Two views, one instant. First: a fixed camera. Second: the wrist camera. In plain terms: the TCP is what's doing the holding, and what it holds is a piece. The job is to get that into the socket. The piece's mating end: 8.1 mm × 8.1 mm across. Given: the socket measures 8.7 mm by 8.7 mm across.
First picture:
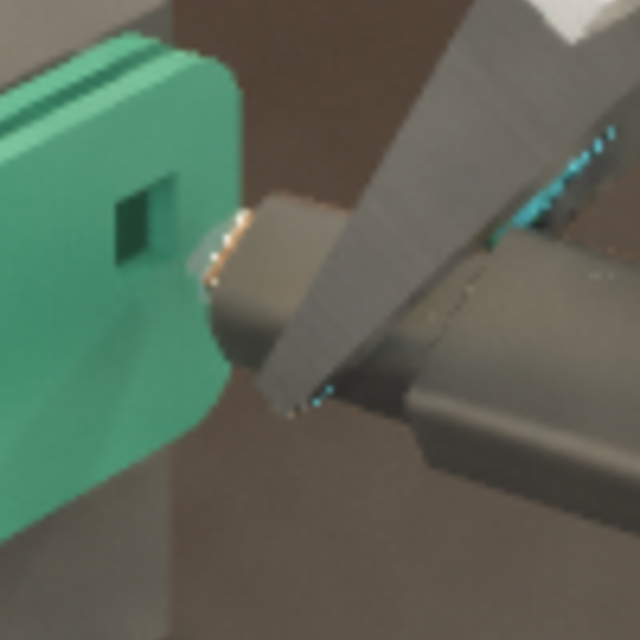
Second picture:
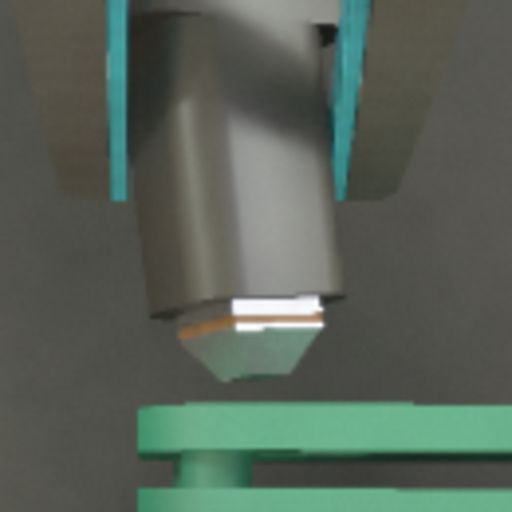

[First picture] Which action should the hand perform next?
Swing the piece's rear end 2° down in the image and 5° towards the camera, pivoting on its tip. Turn it 30° clockwise, as seen from its rear end. Shift the piece 0.8 mm up in the image and 5.4 mm towards the camera. Then push it straight in.

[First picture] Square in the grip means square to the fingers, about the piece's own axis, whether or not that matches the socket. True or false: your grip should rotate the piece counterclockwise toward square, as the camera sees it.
False

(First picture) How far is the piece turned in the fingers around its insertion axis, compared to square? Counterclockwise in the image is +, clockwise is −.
30°
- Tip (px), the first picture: (202, 260)
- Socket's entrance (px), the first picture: (145, 230)
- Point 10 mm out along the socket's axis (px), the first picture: (235, 263)
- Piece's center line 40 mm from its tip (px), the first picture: (601, 386)
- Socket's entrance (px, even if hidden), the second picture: (312, 415)
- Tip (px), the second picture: (255, 377)
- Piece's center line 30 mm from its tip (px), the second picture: (214, 14)
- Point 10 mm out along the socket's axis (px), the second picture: (310, 284)
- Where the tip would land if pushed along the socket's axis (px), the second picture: (256, 417)
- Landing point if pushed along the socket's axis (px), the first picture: (174, 250)

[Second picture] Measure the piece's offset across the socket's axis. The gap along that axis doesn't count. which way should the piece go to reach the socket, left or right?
right
